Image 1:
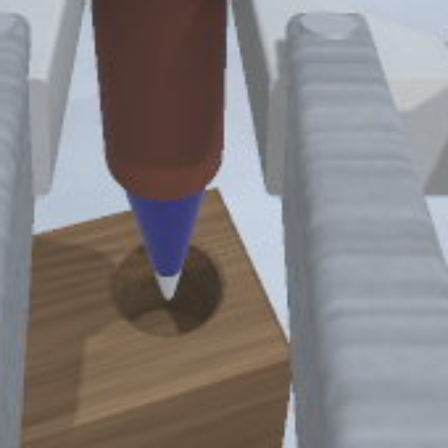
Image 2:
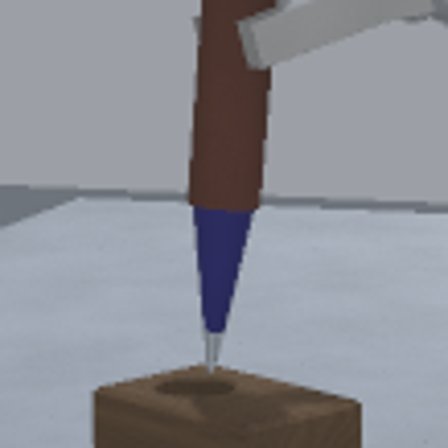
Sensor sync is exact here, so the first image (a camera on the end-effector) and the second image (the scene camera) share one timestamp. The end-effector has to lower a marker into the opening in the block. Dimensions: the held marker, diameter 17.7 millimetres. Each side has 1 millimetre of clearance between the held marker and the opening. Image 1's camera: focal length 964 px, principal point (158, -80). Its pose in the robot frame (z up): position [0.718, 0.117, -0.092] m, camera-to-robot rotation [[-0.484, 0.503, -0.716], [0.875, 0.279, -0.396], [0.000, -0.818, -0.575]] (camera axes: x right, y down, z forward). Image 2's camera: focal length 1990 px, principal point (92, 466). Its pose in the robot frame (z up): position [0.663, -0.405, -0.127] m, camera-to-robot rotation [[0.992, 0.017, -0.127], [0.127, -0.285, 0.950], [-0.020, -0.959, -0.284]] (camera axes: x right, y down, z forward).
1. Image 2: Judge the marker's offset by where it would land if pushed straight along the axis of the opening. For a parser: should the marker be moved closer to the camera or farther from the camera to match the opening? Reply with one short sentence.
It should be moved closer to the camera.
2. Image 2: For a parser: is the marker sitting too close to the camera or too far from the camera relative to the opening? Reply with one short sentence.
It is too far from the camera.
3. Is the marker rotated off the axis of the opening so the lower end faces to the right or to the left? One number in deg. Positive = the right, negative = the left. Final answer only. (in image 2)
-4
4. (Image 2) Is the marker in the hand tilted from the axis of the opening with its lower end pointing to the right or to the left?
Left
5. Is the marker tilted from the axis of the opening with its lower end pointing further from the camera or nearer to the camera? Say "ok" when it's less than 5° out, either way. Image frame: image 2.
ok
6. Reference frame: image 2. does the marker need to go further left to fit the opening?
yes
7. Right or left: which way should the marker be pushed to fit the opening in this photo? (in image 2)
It should be pushed to the left.
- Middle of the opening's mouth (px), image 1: (167, 282)
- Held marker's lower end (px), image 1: (168, 294)
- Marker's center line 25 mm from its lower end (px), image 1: (165, 212)
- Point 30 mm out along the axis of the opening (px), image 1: (168, 172)
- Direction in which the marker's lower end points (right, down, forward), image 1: [0.02, 0.77, 0.64]
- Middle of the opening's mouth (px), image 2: (194, 385)
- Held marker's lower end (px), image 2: (211, 370)
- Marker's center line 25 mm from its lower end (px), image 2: (218, 270)
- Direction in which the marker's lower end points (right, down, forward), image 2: [-0.06, 0.96, 0.28]
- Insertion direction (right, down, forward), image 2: [0.02, 0.96, 0.28]
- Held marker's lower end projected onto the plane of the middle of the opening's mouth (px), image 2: (211, 383)
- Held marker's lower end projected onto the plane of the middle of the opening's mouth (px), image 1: (168, 305)
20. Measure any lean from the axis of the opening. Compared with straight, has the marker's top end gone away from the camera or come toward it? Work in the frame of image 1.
Toward
